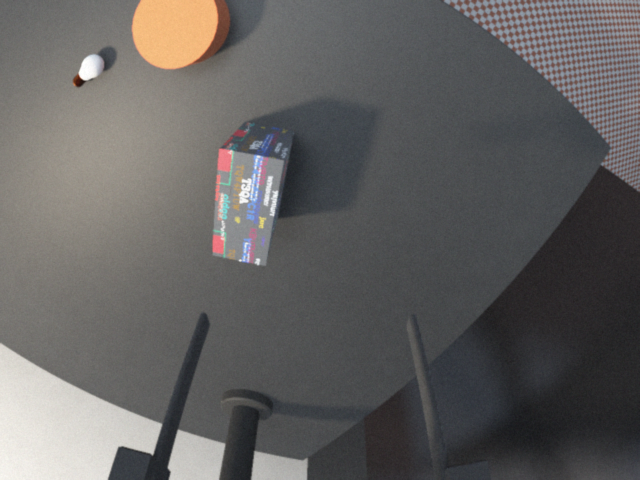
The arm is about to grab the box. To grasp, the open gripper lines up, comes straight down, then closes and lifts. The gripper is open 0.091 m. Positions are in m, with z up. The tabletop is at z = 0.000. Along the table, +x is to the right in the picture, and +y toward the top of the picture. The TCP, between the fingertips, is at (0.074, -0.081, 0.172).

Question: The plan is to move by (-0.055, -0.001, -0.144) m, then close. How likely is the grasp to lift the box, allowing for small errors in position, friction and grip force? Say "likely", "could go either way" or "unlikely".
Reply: likely

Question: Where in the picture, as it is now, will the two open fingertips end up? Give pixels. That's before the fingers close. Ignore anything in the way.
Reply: (198, 188) and (304, 185)

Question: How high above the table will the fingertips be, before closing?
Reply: 0.028 m

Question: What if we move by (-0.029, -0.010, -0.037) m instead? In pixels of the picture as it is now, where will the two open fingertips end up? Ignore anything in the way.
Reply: (182, 281) and (339, 284)

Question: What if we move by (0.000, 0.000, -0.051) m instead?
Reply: (232, 254) and (391, 253)

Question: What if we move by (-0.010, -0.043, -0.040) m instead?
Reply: (224, 318) and (368, 320)

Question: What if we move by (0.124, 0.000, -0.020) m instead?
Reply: (460, 291) and (585, 282)

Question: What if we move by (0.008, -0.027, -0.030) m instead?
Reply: (244, 314) and (403, 314)

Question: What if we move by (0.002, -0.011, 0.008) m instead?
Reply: (214, 347) and (410, 350)

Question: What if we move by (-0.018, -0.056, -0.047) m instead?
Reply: (219, 323) and (353, 326)

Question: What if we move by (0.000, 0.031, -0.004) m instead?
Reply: (195, 261) and (418, 261)
